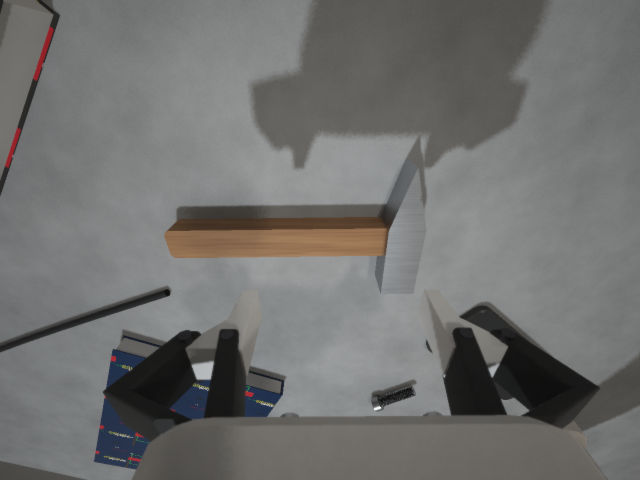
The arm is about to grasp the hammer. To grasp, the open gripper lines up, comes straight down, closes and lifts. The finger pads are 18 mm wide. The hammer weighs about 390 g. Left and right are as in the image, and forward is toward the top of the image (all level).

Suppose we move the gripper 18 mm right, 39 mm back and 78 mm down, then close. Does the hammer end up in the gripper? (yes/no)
no

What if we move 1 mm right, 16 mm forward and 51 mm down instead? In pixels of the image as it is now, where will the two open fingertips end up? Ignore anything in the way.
[274, 225] and [399, 225]

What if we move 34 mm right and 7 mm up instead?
[333, 315] and [501, 314]

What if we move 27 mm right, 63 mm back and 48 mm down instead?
[317, 323] and [419, 322]

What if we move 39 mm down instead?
[271, 258] and [399, 257]

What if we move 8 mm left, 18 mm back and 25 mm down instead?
[256, 297] and [386, 296]

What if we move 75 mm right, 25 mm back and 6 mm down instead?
[407, 331] and [547, 330]

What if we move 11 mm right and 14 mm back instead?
[285, 326] and [437, 325]

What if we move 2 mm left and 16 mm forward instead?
[251, 278] and [423, 277]
